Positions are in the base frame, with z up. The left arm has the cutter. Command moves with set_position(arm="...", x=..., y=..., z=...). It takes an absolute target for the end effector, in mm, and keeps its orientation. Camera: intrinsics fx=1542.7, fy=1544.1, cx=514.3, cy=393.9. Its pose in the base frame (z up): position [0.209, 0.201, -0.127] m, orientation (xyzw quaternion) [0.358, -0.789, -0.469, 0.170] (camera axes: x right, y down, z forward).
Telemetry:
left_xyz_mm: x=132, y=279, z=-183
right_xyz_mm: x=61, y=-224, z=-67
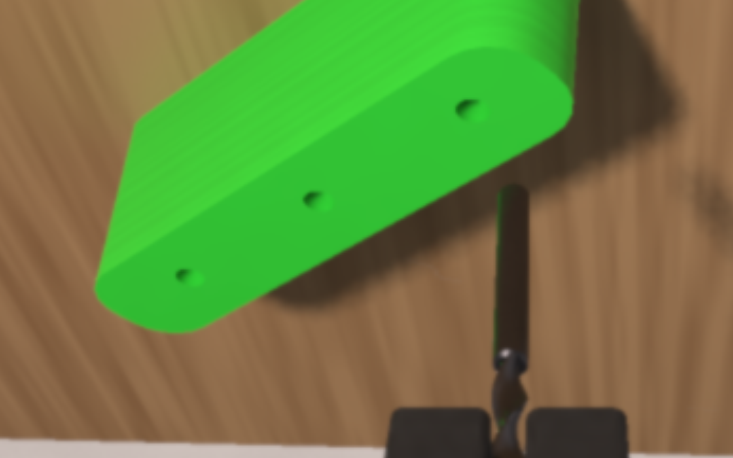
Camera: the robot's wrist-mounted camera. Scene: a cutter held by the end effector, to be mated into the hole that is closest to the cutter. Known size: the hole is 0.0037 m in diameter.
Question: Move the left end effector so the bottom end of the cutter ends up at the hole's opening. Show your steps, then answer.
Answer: Now at x=132, y=279, z=-183
Move by x=0, y=8, z=-15
x: 132 + 0 = 132
y: 279 + 8 = 287
z: -183 - 15 = -198
Answer: set_position(arm="left", x=132, y=287, z=-198)
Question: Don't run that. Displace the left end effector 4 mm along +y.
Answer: set_position(arm="left", x=132, y=283, z=-183)
